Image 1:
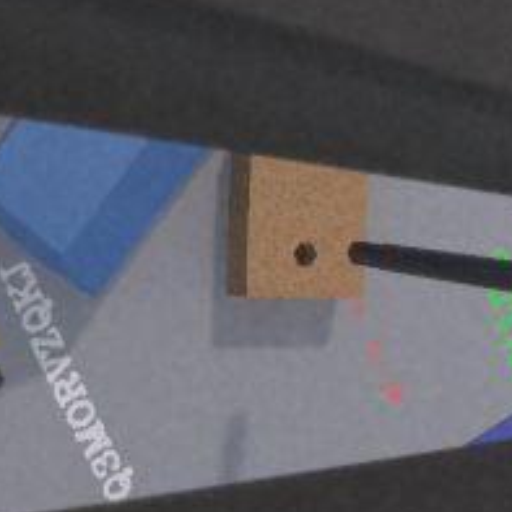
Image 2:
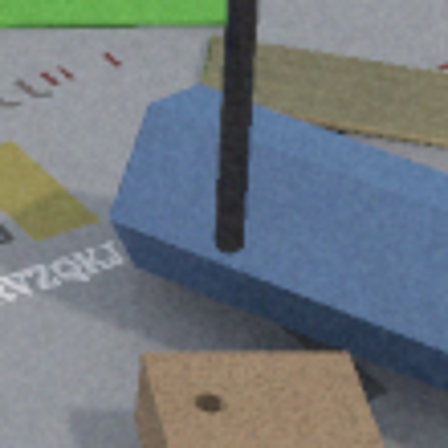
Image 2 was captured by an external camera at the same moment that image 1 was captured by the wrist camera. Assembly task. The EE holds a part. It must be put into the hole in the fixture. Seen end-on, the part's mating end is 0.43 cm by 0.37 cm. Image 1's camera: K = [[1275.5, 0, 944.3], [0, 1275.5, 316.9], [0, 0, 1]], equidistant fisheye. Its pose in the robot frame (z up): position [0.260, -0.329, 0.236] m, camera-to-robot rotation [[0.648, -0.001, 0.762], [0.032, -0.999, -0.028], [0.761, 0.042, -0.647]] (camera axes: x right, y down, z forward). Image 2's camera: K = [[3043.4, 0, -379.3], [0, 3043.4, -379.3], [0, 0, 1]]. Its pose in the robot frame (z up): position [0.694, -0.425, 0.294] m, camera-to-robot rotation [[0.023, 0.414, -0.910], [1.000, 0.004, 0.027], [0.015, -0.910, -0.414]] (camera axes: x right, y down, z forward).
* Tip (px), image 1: x=357, y=252
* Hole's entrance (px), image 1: x=305, y=254
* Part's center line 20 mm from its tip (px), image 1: x=413, y=261
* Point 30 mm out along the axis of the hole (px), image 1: x=369, y=254
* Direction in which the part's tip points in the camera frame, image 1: [-0.79, -0.11, 0.61]
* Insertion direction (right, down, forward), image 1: [-0.76, -0.04, 0.65]
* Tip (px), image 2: x=228, y=246
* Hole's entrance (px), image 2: x=209, y=402
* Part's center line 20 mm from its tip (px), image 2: x=235, y=130
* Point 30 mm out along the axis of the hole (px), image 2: x=230, y=229
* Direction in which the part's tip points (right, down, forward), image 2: [0.05, 0.89, 0.46]
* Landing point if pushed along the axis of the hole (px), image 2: x=210, y=399
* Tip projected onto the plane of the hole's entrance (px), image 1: x=301, y=252

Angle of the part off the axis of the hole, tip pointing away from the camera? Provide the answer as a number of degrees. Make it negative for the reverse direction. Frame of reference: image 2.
4

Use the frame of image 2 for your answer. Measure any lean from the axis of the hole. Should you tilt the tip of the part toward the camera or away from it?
toward

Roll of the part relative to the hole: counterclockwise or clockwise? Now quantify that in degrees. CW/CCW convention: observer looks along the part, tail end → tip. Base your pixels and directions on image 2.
Can't tell exactly from this view: somewhere between 16 deg clockwise and 13 deg counterclockwise. I'd look again from closer, or from another side.

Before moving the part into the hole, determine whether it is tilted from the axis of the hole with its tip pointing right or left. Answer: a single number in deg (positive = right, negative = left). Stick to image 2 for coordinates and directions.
3

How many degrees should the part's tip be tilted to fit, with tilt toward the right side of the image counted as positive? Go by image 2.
-3°

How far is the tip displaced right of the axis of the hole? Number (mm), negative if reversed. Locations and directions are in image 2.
0.1

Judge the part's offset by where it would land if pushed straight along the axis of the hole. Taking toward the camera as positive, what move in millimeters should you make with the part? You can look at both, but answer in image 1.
-0.8 mm
